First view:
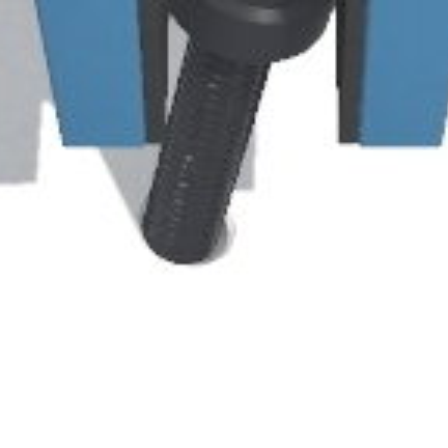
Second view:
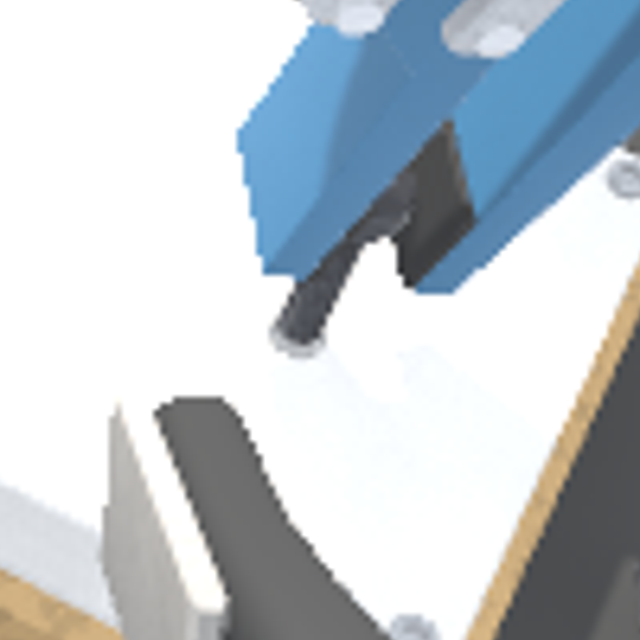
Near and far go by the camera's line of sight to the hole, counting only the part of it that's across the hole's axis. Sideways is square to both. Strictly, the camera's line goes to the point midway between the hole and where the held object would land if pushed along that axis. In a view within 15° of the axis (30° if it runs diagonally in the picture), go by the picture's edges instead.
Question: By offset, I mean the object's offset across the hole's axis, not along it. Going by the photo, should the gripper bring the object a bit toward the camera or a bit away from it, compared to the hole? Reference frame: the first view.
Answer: A bit away from the camera, 1.3 mm.

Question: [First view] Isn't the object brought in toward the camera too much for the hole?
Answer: Yes

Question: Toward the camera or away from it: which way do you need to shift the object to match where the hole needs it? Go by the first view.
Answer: Away
